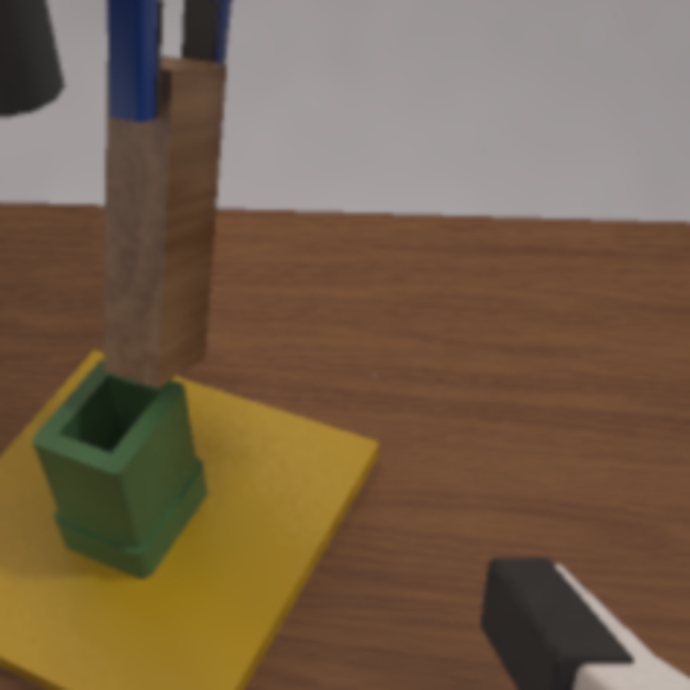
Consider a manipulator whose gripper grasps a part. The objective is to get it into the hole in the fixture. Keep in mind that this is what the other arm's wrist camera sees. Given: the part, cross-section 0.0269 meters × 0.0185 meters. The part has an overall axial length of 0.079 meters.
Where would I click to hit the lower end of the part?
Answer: (155, 364)
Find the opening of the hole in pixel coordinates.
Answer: (109, 412)
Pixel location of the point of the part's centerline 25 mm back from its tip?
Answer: (159, 280)
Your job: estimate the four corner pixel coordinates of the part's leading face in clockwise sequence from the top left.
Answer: (103, 370), (153, 344), (205, 359), (158, 387)
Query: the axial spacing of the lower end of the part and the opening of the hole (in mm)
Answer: 10.3
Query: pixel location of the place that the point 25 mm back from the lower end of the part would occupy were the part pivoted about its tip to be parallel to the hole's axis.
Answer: (142, 295)
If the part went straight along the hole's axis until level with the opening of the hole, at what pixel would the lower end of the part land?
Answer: (160, 390)
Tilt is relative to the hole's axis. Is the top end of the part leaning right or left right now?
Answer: Right
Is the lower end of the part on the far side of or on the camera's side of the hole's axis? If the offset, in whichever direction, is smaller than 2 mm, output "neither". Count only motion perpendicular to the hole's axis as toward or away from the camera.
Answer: Far side
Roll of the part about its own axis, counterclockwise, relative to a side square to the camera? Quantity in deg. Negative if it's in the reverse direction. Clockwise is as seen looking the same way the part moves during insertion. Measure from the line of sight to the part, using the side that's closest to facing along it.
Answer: -31
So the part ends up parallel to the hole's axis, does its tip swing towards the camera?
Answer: No
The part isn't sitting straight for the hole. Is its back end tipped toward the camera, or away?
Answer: Away
